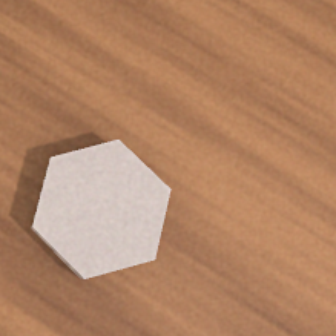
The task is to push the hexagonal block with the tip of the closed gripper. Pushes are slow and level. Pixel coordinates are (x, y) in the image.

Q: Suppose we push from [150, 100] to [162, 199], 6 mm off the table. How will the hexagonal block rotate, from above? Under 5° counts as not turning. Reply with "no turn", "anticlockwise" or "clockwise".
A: clockwise
